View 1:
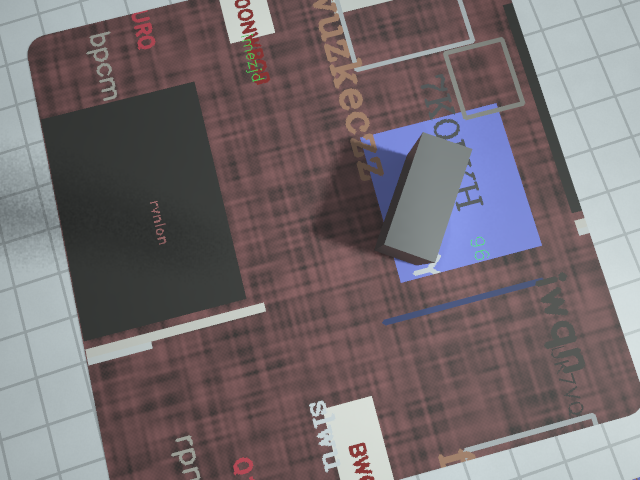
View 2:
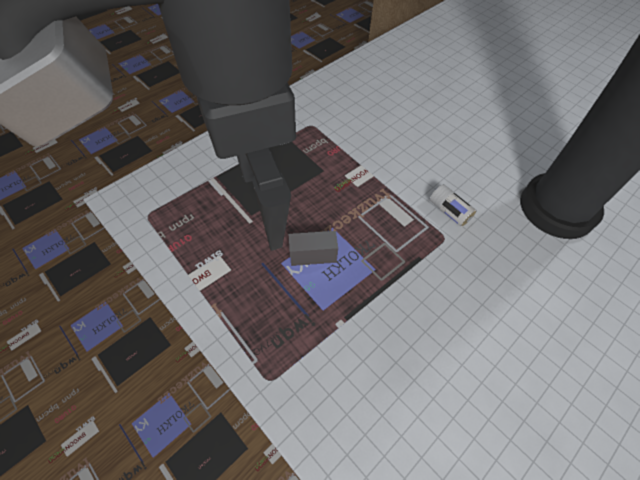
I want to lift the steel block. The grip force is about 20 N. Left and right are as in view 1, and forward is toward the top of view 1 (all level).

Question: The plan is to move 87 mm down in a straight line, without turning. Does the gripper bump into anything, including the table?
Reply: No.
